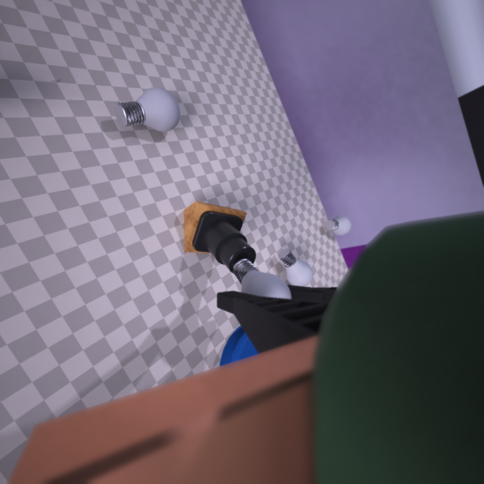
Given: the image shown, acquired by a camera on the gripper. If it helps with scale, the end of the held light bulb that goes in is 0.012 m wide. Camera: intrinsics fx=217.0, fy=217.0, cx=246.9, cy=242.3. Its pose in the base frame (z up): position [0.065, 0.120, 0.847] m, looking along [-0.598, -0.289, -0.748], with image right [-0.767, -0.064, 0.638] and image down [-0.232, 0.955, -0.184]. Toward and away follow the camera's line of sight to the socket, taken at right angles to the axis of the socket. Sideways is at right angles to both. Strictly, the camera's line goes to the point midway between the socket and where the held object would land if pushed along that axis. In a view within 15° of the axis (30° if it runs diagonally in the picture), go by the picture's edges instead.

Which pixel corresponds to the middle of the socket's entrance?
(243, 261)

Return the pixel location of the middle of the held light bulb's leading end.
(241, 267)

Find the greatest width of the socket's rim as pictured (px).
23

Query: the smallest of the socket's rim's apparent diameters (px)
15

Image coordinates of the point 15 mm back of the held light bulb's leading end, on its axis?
(254, 283)

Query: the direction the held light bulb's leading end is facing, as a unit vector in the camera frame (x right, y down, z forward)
[-0.46, -0.48, 0.75]

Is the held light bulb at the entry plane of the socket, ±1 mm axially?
yes

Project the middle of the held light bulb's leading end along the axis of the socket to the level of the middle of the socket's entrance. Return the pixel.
(241, 266)

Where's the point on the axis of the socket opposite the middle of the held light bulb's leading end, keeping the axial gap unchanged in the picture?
(243, 261)

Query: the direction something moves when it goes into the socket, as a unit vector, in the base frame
[0.11, -0.63, -0.77]

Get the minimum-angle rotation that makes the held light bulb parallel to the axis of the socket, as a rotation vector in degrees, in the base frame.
[1, -4, 3]

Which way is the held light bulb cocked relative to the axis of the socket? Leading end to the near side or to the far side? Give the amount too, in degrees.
4.2 deg to the far side

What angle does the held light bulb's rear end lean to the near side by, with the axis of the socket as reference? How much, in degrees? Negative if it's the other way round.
4.2

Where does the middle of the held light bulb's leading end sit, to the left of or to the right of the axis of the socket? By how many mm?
2.8 mm left

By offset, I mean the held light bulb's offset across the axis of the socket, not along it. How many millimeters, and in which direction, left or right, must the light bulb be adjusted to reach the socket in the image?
2.8 mm, right

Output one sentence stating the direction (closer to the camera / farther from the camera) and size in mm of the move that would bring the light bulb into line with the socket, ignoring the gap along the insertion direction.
Move it 2.3 mm closer to the camera.

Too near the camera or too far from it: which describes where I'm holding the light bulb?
Too far from it.
